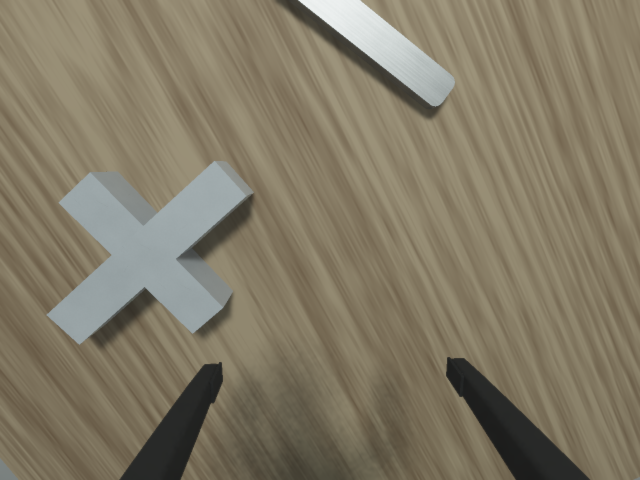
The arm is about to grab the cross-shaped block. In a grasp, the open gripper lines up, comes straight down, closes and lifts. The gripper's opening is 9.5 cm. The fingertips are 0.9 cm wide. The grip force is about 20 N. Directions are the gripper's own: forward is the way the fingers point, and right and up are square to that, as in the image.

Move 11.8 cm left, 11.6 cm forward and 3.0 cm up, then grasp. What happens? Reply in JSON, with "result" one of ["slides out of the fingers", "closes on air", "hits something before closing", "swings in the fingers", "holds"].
{"result": "holds"}

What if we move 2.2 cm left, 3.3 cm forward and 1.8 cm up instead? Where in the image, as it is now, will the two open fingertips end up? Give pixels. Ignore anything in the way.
(190, 303) and (380, 300)

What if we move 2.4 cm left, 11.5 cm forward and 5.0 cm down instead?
(230, 347) and (355, 344)

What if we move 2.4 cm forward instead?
(234, 343) and (428, 339)

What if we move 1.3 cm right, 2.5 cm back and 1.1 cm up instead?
(242, 382) and (512, 376)
